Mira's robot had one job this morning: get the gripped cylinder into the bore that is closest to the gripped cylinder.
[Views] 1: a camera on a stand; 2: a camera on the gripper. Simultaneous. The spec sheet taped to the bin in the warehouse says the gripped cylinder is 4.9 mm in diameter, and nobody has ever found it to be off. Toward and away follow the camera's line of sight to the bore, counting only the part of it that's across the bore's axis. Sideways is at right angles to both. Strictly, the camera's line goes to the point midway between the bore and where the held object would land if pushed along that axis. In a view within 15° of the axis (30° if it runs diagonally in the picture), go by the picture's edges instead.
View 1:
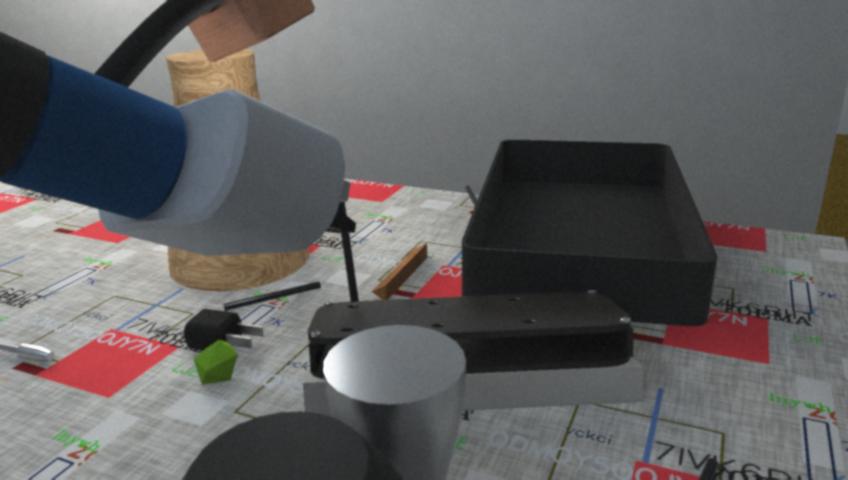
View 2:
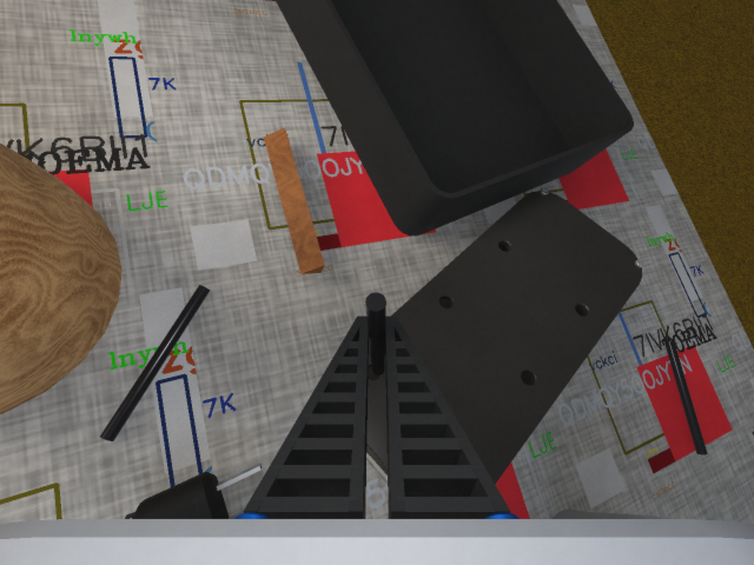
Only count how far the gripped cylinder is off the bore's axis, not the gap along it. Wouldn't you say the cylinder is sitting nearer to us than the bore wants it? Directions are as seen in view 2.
No
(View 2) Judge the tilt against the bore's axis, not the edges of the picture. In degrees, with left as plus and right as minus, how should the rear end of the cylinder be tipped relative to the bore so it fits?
-7.0°
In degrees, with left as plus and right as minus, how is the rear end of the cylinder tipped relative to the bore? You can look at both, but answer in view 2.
+7.0°
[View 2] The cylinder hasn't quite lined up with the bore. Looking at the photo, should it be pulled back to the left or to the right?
It should be pulled back to the left.
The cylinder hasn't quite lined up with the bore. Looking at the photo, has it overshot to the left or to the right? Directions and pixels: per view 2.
It has overshot to the right.
